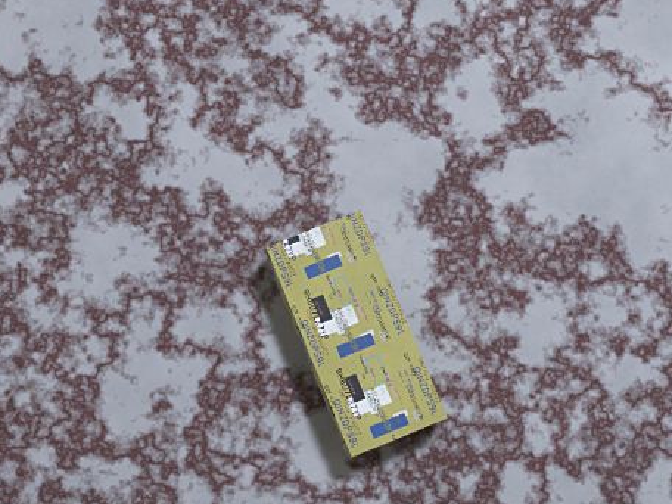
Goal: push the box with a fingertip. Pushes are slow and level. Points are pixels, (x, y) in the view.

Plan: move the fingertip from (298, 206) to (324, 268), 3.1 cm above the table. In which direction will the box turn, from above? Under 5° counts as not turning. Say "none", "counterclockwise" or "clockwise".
none
